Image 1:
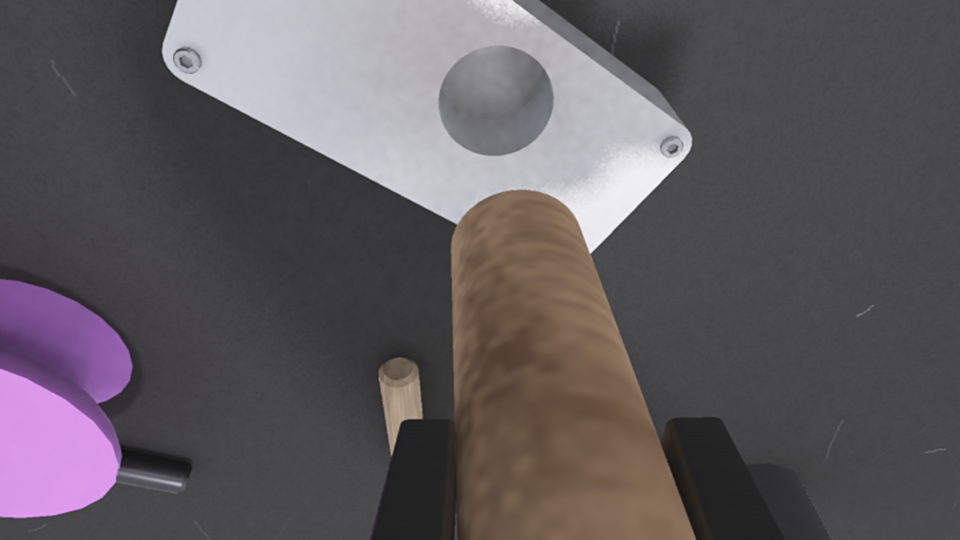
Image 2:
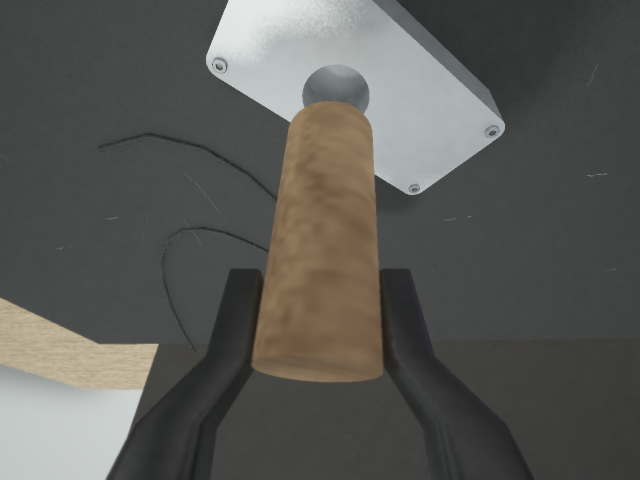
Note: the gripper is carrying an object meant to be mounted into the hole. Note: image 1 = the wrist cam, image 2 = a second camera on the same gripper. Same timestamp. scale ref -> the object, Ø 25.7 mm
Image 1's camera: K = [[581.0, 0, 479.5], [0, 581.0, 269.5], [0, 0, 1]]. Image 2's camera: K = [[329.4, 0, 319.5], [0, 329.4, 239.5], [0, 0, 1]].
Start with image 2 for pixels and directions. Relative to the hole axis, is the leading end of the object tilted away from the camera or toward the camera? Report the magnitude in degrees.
3.8° toward

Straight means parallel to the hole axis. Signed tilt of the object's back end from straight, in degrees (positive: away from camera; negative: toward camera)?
+3.8°

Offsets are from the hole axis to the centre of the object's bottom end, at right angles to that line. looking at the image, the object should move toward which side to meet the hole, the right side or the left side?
the right side

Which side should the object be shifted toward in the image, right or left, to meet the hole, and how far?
Right, 1 mm

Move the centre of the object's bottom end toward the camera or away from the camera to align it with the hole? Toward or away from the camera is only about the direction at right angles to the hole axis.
away

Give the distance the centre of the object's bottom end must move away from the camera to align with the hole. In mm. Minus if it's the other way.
12

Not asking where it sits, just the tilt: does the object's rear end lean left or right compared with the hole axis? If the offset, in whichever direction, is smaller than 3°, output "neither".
neither
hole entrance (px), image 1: [496, 104]
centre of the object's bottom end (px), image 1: [516, 248]
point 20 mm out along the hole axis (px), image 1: [502, 143]
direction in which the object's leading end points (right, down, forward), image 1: [-0.05, -0.58, 0.81]
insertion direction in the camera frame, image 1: [-0.05, -0.63, 0.77]
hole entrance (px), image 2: [335, 98]
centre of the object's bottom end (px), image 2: [330, 138]
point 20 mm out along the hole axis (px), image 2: [334, 128]
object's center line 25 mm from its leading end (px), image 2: [326, 202]
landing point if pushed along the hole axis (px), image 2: [333, 69]
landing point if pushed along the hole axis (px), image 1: [500, 148]

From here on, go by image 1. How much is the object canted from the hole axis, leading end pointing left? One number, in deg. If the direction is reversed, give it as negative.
0.8
